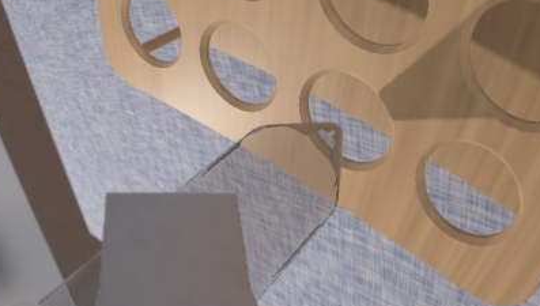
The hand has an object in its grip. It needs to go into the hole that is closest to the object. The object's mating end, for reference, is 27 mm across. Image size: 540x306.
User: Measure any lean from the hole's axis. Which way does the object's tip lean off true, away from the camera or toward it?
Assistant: Away
